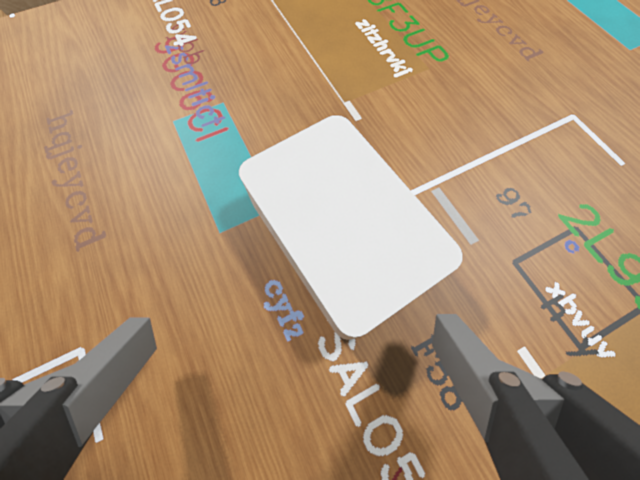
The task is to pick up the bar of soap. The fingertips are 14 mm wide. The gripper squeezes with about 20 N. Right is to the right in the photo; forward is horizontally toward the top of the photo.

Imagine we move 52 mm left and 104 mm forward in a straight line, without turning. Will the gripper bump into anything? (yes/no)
yes
